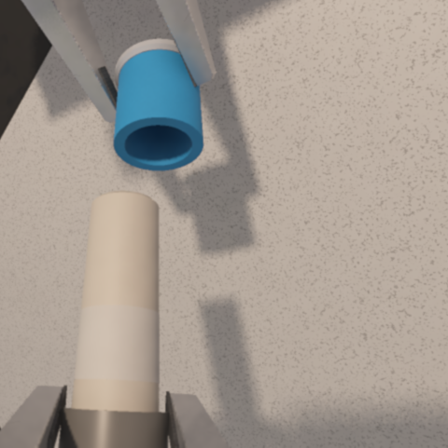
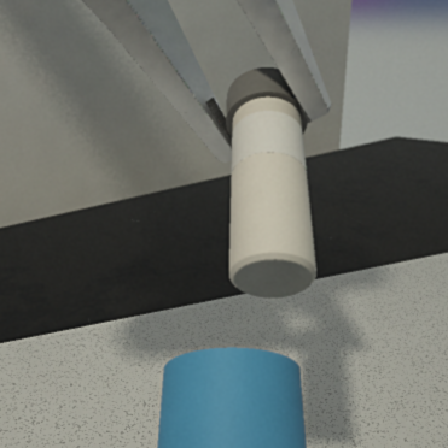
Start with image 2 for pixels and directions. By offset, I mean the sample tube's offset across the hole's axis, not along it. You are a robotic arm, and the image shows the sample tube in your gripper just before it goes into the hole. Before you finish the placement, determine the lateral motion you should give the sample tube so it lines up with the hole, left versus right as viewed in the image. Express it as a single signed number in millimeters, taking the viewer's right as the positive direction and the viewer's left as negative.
-8.7 mm
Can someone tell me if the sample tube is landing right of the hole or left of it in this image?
It's landing right of it.
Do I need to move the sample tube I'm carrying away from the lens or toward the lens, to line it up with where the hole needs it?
I need to move it away from the lens.
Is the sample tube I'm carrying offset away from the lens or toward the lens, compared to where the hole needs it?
It's offset toward the lens.
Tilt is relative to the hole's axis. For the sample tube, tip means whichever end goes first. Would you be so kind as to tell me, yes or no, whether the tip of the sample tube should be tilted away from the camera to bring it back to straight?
Yes
